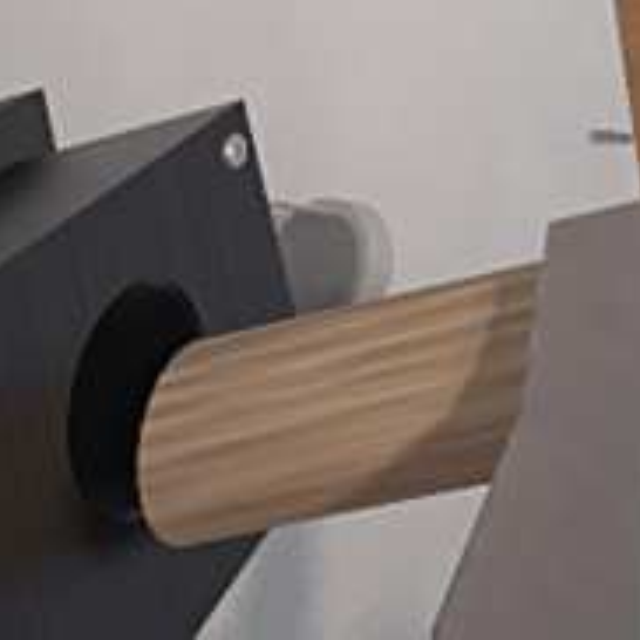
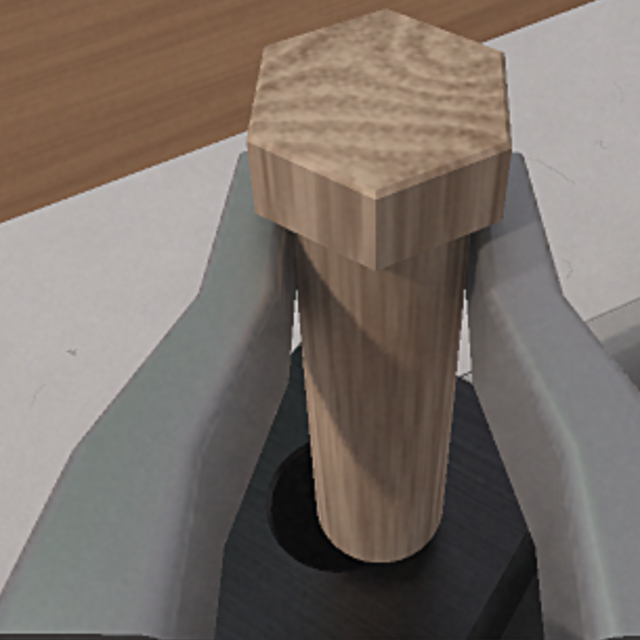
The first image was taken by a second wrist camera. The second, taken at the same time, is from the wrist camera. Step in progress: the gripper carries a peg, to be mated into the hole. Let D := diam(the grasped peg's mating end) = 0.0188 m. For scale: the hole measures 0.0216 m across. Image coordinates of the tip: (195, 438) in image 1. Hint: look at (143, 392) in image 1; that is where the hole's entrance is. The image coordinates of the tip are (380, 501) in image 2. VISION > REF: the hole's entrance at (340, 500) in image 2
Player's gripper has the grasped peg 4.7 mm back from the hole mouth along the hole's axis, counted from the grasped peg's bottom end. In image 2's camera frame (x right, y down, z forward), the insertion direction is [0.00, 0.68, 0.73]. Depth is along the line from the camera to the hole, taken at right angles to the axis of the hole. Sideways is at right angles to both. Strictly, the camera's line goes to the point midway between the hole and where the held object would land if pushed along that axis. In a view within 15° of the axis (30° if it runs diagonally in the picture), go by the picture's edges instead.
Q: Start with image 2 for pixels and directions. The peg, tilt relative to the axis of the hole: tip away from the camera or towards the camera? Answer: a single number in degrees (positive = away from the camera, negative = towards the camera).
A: 0
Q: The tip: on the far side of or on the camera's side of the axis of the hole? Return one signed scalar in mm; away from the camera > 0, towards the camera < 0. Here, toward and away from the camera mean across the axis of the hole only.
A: -3.0
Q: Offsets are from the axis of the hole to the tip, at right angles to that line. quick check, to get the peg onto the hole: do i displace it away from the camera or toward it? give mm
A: away from the camera, 3.0 mm
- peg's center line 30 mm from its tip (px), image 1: (426, 387)
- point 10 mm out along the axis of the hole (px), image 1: (216, 374)
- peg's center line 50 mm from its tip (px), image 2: (380, 290)
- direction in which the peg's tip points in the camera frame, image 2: [0.00, 0.68, 0.73]
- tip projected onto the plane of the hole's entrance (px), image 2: (380, 516)
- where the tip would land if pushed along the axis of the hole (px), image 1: (161, 445)
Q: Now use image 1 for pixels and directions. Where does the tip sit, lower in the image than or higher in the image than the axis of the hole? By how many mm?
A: lower, 5.5 mm
